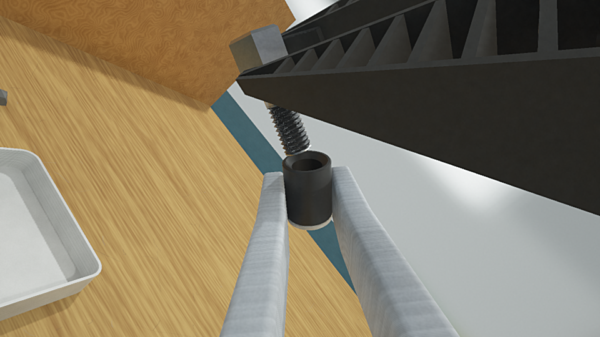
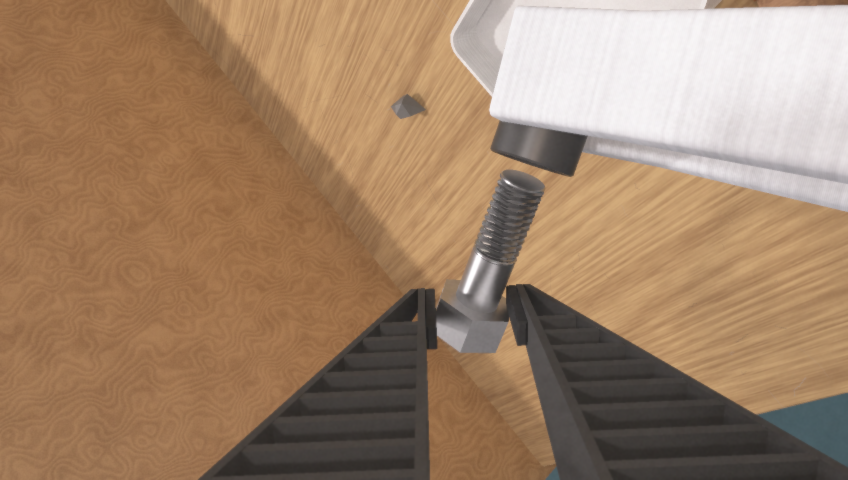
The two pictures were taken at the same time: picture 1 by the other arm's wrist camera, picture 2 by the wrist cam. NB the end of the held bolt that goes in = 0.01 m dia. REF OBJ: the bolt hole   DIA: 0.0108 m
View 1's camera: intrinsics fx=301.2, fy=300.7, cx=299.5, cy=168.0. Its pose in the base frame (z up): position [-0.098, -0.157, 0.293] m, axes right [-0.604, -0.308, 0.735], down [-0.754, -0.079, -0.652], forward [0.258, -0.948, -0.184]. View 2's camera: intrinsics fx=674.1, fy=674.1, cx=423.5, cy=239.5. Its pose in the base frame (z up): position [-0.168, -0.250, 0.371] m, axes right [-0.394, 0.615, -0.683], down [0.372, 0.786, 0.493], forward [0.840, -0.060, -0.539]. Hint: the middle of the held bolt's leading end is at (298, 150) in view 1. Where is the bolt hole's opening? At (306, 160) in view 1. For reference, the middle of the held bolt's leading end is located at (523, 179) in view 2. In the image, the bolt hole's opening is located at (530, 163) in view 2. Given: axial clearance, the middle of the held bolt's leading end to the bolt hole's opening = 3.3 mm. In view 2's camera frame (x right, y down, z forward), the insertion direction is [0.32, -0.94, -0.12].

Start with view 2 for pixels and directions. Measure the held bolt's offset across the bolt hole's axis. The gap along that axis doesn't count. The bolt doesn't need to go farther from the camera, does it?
No, it doesn't.

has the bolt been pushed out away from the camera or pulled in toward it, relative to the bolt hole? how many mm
pushed out away from the camera, 3 mm

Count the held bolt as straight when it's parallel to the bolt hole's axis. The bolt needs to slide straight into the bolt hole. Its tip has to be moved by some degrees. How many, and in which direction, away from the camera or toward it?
19 degrees, away from the camera.

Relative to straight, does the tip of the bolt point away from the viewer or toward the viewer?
toward
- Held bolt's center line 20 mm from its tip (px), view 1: (277, 95)
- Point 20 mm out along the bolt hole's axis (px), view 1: (303, 104)
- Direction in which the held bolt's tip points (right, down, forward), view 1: [0.35, 0.88, 0.31]
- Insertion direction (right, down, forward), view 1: [0.06, 0.88, 0.48]
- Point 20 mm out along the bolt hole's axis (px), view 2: (497, 258)
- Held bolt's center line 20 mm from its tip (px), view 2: (491, 261)
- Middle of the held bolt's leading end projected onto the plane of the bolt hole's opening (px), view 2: (529, 163)
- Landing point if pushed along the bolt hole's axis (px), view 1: (299, 159)

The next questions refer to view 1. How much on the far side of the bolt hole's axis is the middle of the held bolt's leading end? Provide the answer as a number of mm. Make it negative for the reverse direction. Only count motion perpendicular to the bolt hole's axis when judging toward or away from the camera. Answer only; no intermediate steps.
1

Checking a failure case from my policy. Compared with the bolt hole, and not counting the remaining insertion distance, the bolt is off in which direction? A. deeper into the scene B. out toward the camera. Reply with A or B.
A
